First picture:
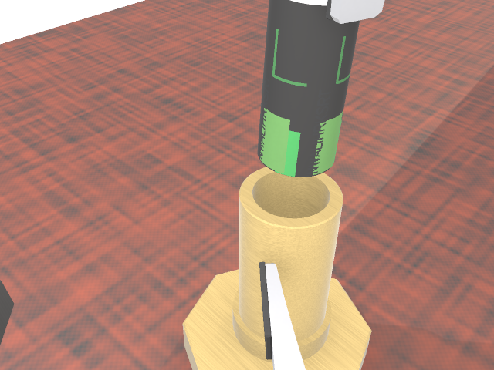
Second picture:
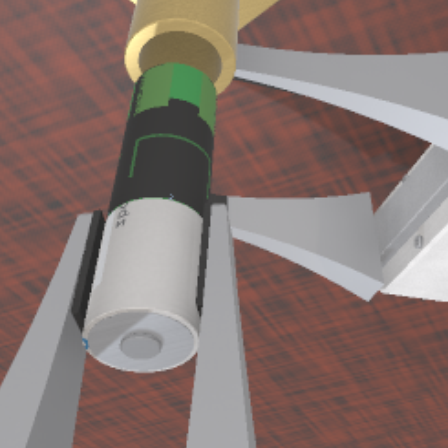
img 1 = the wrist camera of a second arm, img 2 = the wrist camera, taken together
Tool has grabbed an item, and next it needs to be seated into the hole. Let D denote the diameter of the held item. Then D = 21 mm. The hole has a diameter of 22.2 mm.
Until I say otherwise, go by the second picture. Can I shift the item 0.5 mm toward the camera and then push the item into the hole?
Not yet. That move goes the wrong way. Swing the item's back end 2.2° away from the camera, pivoting on its leading end. Shift the item 0.5 mm away from the camera. Then guide it straight in.
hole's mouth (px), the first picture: (291, 193)
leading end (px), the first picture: (295, 155)
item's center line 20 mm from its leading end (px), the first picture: (304, 89)
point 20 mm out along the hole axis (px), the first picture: (295, 133)
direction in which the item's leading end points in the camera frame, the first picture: [-0.05, 0.80, 0.60]
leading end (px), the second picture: (175, 94)
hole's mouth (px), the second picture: (180, 64)
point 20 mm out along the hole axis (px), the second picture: (173, 115)
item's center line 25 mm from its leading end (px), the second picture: (165, 165)
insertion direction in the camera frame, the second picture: [-0.04, -0.66, 0.75]
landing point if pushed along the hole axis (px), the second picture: (180, 62)
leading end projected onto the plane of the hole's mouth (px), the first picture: (292, 192)

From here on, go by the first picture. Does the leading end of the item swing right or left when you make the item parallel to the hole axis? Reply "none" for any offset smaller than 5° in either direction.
none

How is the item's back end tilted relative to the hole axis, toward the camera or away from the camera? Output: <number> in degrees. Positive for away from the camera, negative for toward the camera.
0.5
